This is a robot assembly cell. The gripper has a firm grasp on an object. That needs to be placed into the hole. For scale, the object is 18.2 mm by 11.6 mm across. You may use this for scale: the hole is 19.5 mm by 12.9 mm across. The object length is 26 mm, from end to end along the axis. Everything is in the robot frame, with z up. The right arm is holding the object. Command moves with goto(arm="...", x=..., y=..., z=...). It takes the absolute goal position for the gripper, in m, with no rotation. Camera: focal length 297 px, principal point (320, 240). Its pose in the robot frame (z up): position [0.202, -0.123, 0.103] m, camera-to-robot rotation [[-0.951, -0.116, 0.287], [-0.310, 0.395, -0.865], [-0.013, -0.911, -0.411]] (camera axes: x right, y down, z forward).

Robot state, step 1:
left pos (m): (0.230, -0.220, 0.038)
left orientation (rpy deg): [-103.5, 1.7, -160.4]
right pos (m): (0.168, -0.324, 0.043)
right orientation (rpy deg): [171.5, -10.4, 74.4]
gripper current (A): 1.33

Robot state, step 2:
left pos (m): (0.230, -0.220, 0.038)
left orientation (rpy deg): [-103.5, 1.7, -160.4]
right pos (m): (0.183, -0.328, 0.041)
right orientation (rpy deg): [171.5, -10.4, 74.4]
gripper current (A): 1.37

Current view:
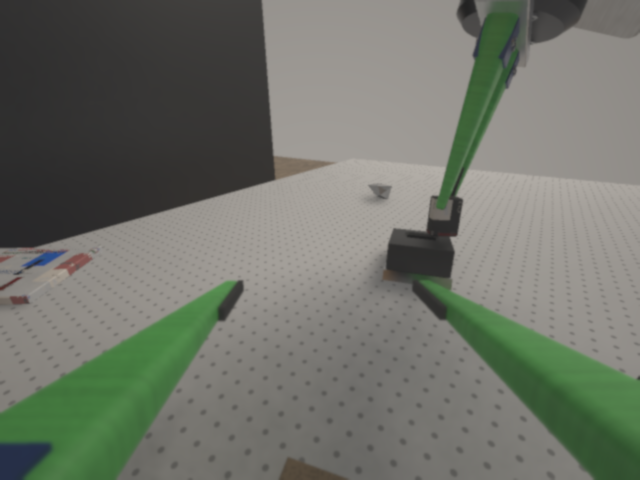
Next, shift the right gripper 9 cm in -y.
goto(arm="right", x=0.183, y=-0.418, z=0.041)
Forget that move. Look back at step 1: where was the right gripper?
(0.168, -0.324, 0.043)
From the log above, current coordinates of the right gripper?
(0.183, -0.328, 0.041)
